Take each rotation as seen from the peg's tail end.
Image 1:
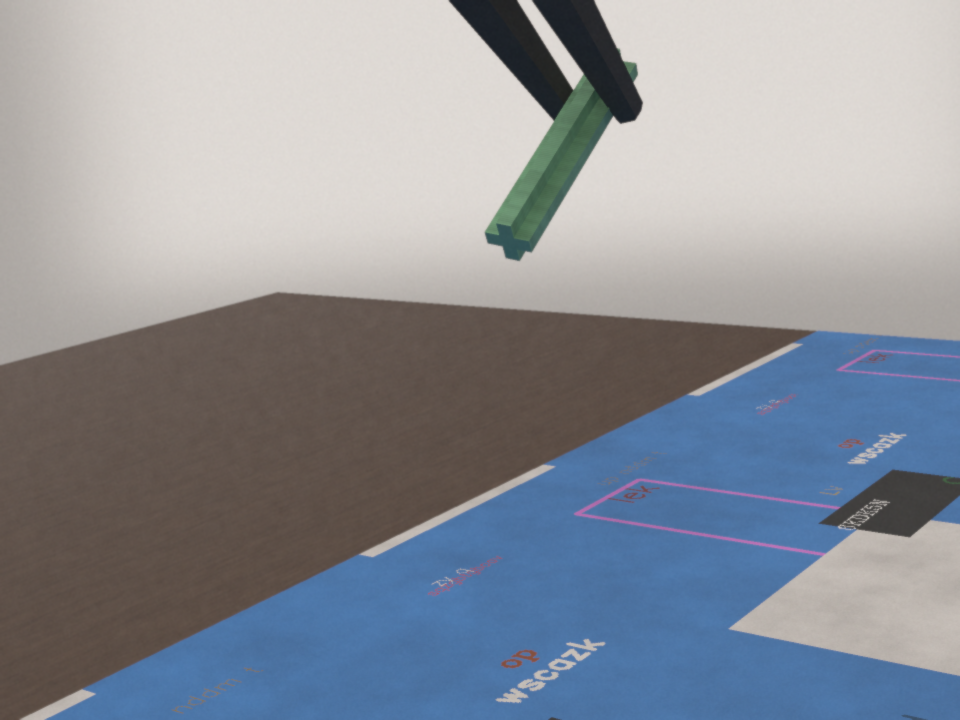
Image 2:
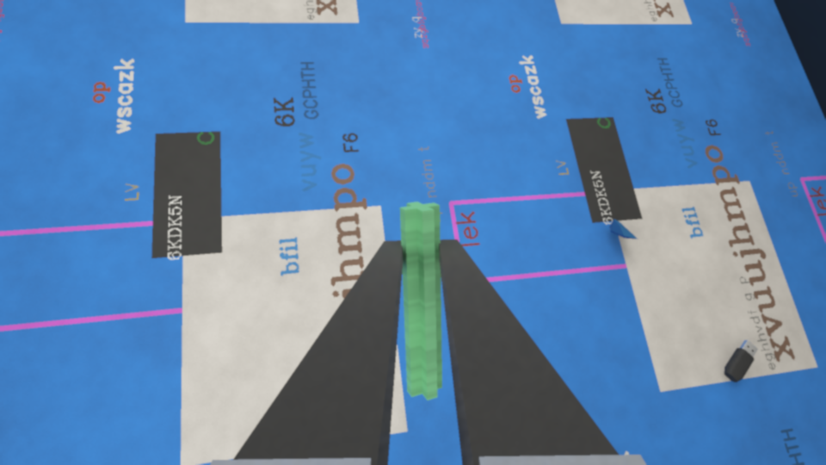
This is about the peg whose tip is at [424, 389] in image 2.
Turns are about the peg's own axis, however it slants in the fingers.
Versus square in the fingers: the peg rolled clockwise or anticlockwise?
Anticlockwise
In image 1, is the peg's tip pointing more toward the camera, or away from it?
Toward
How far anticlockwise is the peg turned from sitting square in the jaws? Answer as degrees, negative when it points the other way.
25
